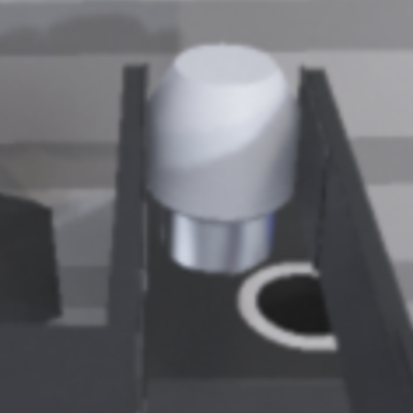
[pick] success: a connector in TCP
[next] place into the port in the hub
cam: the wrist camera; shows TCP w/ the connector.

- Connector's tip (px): (216, 253)
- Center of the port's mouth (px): (307, 304)
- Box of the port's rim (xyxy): [254, 273, 361, 337]
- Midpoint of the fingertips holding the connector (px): (221, 120)
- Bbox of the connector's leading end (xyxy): [178, 232, 254, 275]
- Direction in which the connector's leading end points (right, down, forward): [-0.02, 0.90, 0.44]
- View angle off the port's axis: 54 degrees
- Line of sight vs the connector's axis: 56 degrees
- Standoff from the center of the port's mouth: 12.7 mm
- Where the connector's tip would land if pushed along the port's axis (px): (213, 315)
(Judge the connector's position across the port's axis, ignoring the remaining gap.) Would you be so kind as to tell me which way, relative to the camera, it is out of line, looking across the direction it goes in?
Toward the camera
